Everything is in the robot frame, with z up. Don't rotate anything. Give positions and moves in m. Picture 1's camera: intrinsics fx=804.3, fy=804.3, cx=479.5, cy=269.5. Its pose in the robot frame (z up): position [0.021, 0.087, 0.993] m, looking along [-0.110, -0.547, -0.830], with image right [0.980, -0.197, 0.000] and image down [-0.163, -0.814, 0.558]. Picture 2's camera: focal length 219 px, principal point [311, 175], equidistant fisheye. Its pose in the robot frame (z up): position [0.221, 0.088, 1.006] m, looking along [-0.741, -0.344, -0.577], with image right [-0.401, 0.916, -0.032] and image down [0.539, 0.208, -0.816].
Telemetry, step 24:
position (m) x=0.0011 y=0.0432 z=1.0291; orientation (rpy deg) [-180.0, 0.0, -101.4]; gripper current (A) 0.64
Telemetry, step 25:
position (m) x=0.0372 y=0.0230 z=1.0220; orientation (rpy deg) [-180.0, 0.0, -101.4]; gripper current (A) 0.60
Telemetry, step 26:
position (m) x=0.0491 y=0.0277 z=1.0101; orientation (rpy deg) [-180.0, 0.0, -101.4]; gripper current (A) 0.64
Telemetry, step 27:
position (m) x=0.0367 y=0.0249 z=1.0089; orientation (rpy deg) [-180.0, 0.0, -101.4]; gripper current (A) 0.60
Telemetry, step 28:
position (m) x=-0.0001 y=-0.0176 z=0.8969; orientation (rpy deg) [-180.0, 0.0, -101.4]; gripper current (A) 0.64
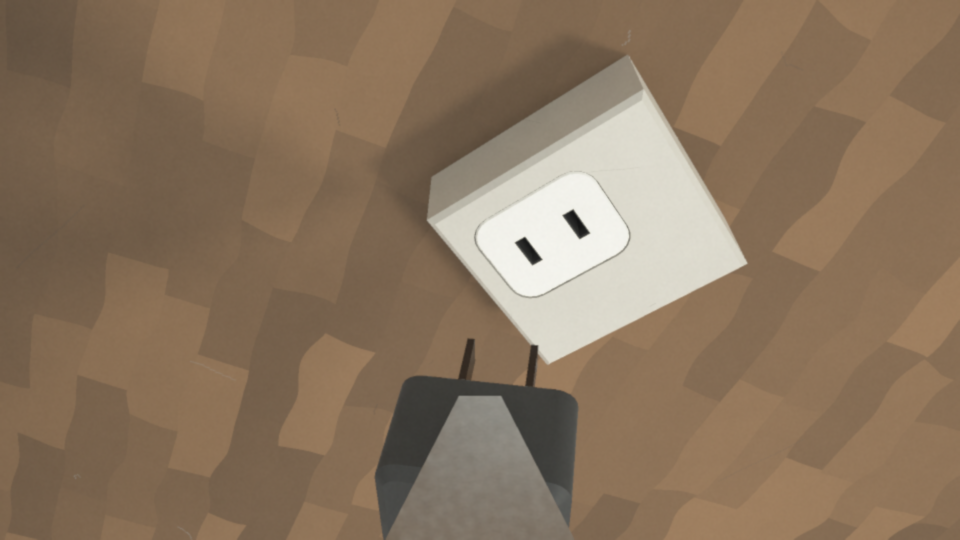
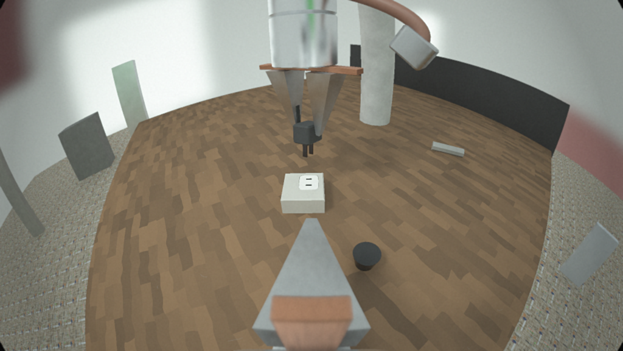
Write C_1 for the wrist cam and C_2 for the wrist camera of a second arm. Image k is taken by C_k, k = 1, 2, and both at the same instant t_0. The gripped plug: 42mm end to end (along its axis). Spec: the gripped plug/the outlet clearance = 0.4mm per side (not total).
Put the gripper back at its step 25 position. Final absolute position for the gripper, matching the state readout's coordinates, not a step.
x=0.0372 y=0.0230 z=1.0220
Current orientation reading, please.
[-180.0, 0.0, -101.4]
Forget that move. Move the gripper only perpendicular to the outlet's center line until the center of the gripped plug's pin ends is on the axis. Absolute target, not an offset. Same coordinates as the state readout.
x=0.0131 y=-0.0122 z=0.8969
